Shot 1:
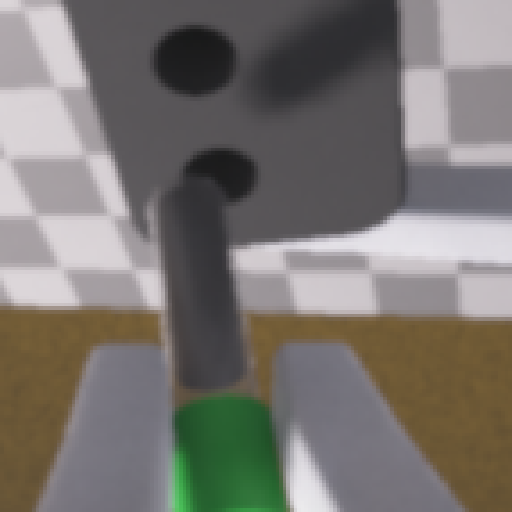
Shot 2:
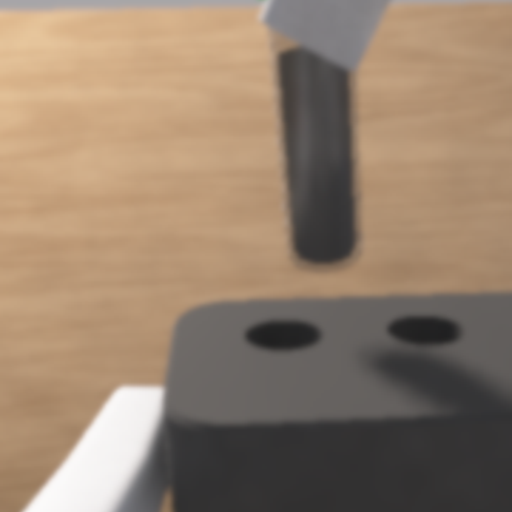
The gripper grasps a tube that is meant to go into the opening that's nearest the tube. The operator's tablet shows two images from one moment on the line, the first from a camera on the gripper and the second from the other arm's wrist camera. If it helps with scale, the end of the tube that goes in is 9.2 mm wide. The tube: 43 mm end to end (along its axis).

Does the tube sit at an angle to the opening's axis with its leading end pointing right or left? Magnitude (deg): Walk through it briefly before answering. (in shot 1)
Leading end at [186, 200]
30 mm back along its center line: [218, 419]
If it were straight, that would be at [179, 413]
The difference has a component of 39.2 px right
At about 9.78 px/mm, that's 39.2 / 9.78 = 4.0 mm
Its back end leans asin(4.0 / 30) = 8° that way, so its leading end points left
Answer: left, 8°
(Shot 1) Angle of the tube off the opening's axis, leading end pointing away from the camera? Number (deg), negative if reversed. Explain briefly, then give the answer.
If it were straight, the tube would be seen about 45° from end-on
It's seen about 48° from end-on
Its back end leans 48 - 45 = 3° away from the camera, so its leading end points toward the camera
Answer: -3
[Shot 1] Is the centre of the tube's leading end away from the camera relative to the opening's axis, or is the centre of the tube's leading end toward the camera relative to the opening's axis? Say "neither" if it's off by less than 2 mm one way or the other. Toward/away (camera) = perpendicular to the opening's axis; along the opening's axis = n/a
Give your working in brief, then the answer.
Shot 1: leading end at [186, 200], opening at [220, 177]
Shot 2: leading end at [325, 257], opening at [283, 334]
Let g be the gap along the axis, d the offset away from shot 1's camera, and s the offset to the right in shot 1
s ≈ -4.0 mm
In shot 1 it looks 2.6 mm out along the axis: 0.69 g + 0.72 d + 0.01 s = 2.6
In shot 2 it looks 5.3 mm across the axis (right is positive): -0.99 d - 0.15 s = 5.3
Solving: g = 8.8 mm, d = -4.7 mm
Answer: toward
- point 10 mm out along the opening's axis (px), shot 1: [219, 236]
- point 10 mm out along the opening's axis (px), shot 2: [282, 257]
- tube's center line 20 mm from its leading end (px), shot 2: [315, 92]
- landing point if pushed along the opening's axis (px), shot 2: [325, 323]
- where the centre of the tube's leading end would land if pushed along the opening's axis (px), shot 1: [188, 147]
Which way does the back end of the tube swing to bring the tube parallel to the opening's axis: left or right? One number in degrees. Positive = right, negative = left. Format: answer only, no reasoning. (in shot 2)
4
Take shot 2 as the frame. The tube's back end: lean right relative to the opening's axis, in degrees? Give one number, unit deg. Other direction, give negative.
-4
